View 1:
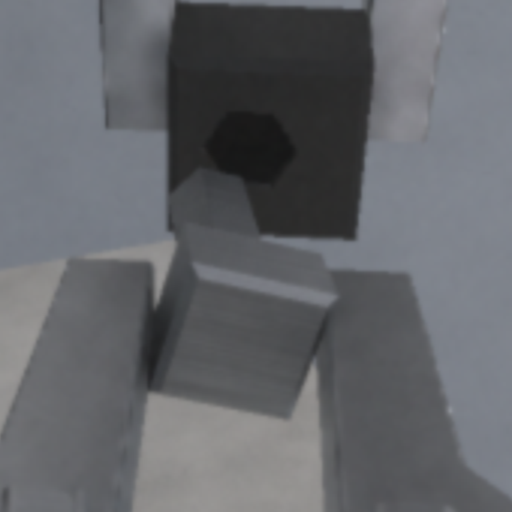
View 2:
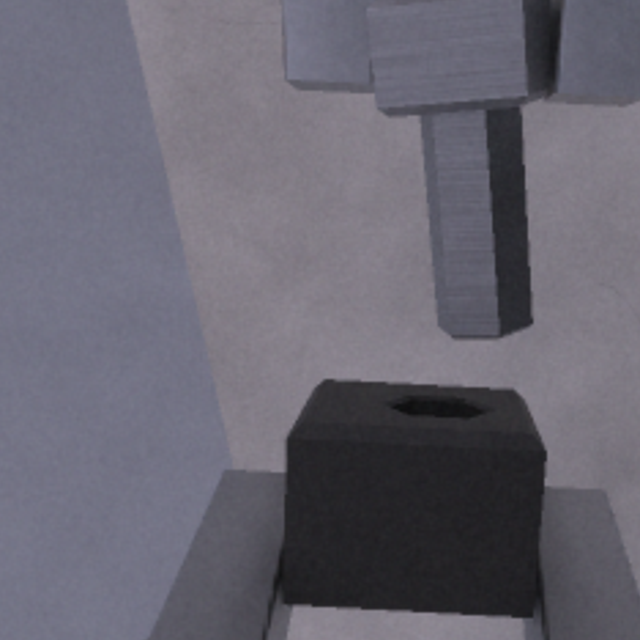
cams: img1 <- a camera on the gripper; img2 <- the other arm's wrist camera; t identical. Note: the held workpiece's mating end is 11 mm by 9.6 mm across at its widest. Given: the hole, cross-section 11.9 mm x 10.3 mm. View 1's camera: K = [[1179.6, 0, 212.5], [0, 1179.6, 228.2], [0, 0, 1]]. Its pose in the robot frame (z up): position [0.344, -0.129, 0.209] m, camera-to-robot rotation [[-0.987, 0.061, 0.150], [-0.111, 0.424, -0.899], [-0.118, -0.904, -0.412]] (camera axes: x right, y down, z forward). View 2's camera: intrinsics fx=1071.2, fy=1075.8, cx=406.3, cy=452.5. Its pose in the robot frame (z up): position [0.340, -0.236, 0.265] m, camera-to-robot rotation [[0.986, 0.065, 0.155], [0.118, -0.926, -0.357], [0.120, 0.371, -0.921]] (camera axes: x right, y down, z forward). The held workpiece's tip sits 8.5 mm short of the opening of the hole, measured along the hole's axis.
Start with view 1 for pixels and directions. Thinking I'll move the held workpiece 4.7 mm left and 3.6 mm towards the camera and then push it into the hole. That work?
No. That move goes the wrong way. Tilt the held workpiece's tail end 8° left and 7° away from the camera, pivoting on its tip. Twist it 16° counterclockwise, as seen from its tail end. Move the held workpiece 4.7 mm right and 3.6 mm towards the camera. Then slide it straight in.
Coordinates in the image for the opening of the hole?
(249, 150)
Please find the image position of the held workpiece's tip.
(209, 204)
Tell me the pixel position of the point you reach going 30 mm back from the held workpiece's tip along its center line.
(237, 323)
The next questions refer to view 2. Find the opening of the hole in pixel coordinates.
(438, 406)
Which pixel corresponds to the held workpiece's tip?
(485, 328)
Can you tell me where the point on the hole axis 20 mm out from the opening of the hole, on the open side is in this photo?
(449, 223)
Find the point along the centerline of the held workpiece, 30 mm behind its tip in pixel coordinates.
(465, 45)
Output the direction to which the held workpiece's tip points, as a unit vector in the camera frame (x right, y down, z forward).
[0.09, 0.93, 0.35]
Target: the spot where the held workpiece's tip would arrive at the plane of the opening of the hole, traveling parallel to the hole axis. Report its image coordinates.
(480, 402)
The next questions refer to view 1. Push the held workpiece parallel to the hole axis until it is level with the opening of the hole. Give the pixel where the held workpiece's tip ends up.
(212, 172)
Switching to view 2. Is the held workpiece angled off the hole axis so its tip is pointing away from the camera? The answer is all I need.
yes
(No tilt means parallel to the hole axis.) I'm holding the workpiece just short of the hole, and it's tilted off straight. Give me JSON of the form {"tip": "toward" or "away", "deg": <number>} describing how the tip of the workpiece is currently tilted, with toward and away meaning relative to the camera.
{"tip": "away", "deg": 7}
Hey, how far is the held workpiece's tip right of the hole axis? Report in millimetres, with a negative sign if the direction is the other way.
4.7
